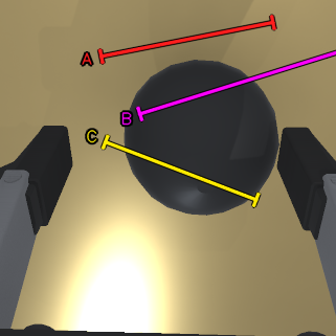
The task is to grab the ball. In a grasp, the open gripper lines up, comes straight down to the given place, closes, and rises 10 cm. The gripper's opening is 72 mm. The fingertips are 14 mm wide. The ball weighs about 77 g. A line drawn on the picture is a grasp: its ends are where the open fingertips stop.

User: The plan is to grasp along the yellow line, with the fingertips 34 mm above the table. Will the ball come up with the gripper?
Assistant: Yes
